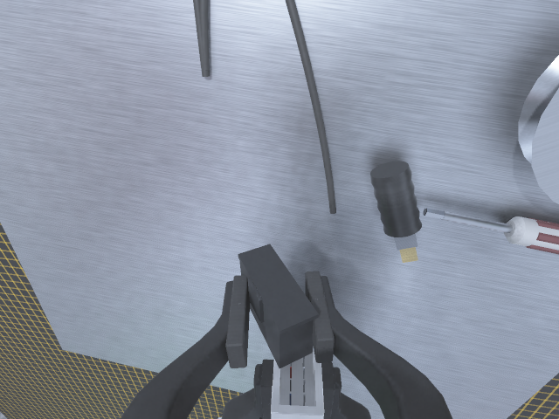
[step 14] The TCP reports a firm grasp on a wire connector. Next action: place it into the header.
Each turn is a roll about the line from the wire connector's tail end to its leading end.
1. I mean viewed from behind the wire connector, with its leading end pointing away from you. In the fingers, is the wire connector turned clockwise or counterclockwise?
Counterclockwise
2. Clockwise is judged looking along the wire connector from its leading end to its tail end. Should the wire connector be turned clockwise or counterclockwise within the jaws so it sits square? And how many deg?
Counterclockwise, 23°
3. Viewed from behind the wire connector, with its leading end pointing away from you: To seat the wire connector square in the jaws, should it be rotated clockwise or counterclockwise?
Clockwise
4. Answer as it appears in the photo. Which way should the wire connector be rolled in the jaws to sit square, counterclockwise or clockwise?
Clockwise
